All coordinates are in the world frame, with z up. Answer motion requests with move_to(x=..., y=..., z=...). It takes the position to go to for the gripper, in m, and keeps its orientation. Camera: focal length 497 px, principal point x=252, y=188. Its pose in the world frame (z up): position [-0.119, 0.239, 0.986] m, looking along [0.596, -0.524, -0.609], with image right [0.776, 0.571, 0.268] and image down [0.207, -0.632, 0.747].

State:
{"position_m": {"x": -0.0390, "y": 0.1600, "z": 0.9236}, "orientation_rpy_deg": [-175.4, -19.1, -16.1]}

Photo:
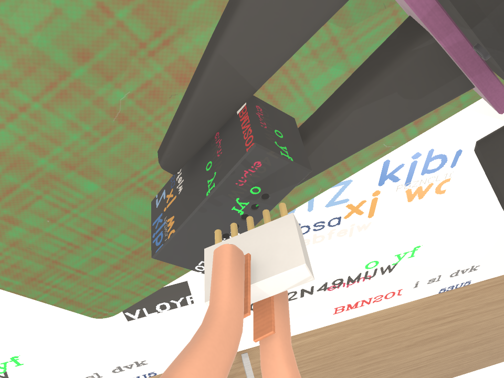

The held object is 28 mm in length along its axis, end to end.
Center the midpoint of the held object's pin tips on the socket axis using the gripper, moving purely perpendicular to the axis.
move_to(x=-0.0355, y=0.1541, z=0.9241)
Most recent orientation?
[-175.4, -19.1, -16.1]
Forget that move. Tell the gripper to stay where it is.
move_to(x=-0.0390, y=0.1600, z=0.9236)
